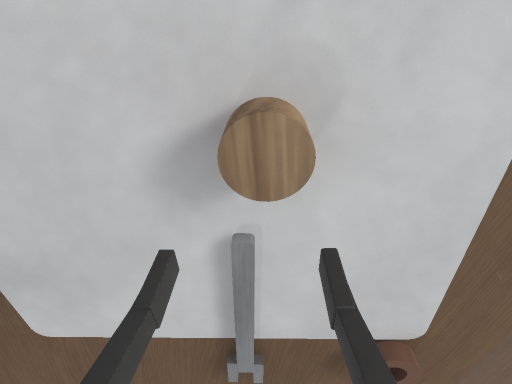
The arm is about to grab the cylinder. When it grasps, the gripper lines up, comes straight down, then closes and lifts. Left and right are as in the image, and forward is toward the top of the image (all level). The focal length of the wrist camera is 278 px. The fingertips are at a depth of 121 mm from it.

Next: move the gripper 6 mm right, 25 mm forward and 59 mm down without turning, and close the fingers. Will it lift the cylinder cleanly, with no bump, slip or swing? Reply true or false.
true
